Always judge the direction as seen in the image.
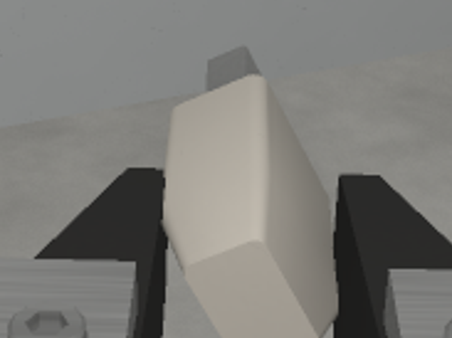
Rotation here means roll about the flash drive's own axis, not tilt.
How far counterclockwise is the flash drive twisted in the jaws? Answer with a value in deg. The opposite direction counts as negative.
27
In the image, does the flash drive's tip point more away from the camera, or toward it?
Away
